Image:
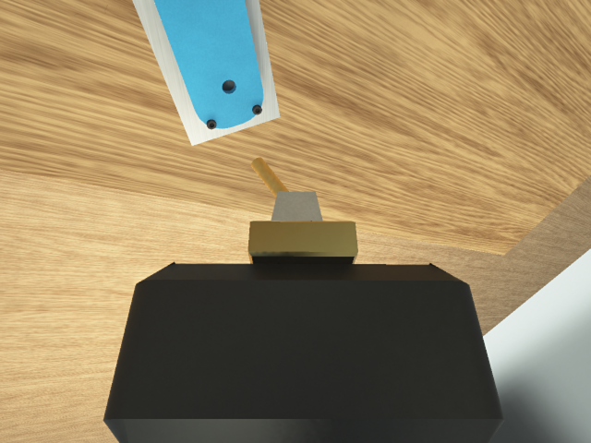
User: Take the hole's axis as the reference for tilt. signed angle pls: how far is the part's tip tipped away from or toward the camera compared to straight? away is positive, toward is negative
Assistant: -15.7°
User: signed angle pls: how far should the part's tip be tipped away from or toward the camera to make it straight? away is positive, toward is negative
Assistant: +15.7°
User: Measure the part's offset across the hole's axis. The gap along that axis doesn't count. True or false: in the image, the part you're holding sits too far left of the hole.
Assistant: True
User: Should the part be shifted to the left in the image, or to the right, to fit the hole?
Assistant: It should be shifted to the right.
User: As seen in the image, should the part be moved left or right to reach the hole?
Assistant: Right
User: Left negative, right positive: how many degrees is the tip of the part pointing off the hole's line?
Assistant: -9.0°
